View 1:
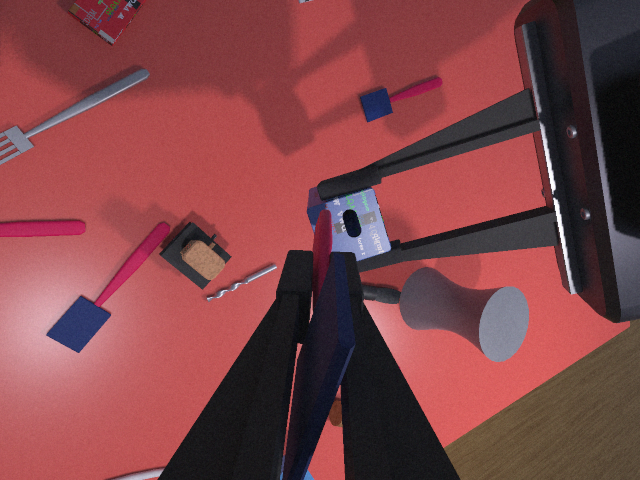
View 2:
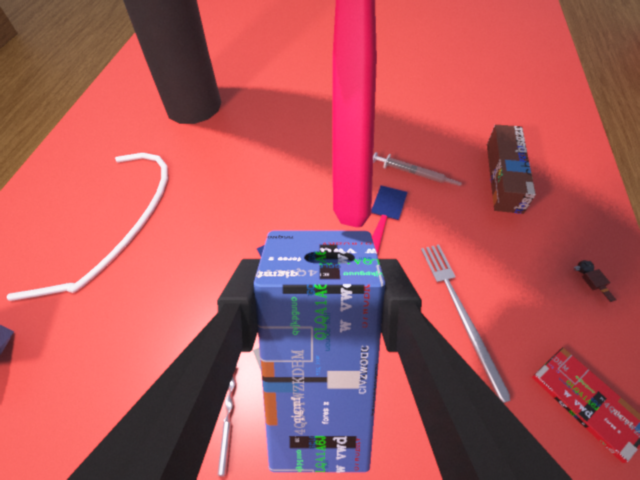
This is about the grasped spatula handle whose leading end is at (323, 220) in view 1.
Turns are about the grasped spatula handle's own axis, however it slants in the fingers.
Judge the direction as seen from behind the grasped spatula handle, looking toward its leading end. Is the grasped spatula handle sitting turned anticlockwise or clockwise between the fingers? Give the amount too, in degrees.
15.3 deg clockwise
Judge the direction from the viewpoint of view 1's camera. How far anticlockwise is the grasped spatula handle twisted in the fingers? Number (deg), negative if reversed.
-15.3
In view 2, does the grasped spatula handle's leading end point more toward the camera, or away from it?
away
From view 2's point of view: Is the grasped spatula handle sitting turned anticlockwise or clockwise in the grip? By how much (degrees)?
15.3 deg clockwise
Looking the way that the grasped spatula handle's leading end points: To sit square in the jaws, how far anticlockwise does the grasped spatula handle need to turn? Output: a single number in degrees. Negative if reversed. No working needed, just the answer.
15.3
